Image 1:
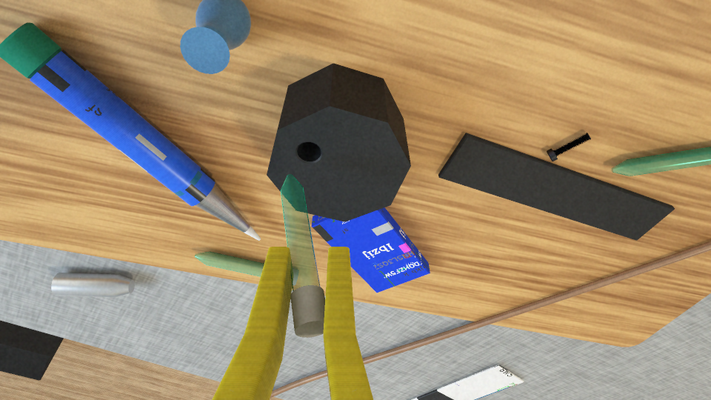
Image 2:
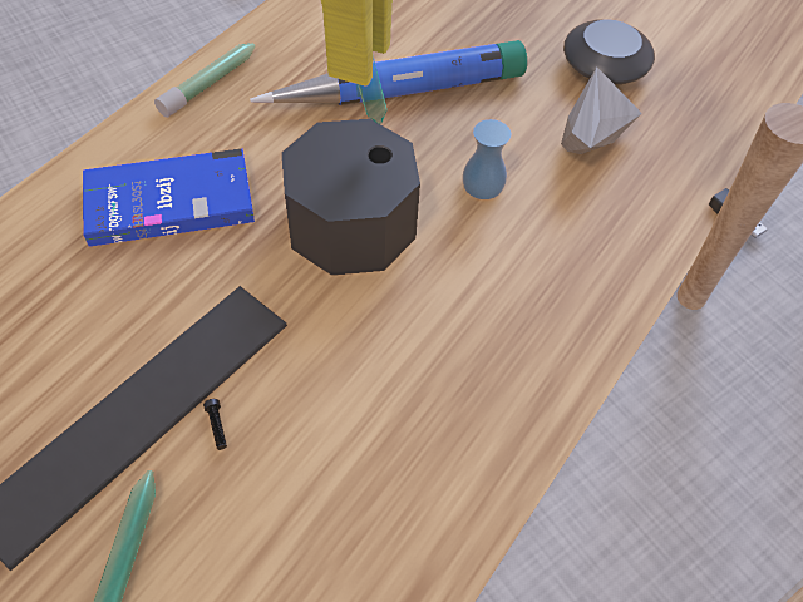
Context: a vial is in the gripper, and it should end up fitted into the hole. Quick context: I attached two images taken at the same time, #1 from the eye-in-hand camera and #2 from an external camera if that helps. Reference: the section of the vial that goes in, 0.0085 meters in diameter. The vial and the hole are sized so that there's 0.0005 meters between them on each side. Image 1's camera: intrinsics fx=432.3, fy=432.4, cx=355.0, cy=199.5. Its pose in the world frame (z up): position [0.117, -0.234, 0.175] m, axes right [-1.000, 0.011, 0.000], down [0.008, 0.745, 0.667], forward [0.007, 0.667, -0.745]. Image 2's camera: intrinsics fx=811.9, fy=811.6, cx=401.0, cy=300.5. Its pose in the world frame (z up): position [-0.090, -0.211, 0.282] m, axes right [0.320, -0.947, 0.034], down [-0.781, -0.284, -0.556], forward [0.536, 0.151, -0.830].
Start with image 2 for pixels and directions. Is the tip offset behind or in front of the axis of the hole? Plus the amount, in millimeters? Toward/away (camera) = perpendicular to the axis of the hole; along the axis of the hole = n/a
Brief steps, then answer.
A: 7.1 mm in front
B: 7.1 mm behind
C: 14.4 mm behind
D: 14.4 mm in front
Image 2: tip at [379, 122], hole at [379, 154]
Image 1: tip at [289, 175], hole at [308, 152]
Let g be the gap along the axis, d the offset away from image 2's camera, and s the offset to the right in image 2
s ≈ -0.3 mm
In image 2 it looks 13.0 mm out along the axis: 0.69 g + 0.72 d = 13.0
In image 1 it looks -6.0 mm across the axis (right is positive): -0.87 d - 0.5 s = -6.0
Solving: g = 11.5 mm, d = 7.1 mm
Final answer: B
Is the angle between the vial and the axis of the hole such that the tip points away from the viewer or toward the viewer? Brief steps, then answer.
Tip at [379, 122]
20 mm back along its center line: [371, 90]
If it were straight, that would be at [380, 84]
The difference has a component of 5.3 px toward the viewer
At about 1.76 px/mm, that's 5.3 / 1.76 = 3.0 mm
Its back end leans asin(3.0 / 20) = 9° that way, so its tip points away from the viewer
Final answer: away
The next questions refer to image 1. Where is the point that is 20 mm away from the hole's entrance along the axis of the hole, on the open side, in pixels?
[304, 185]
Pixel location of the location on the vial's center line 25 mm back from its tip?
[297, 226]
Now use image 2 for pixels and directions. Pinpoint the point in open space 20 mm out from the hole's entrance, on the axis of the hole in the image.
[380, 118]
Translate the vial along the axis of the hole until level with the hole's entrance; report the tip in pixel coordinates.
[379, 142]
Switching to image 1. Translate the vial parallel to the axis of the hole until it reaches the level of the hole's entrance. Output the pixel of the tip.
[293, 158]
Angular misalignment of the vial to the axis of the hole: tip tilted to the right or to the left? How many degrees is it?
13° left
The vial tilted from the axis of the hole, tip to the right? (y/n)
no
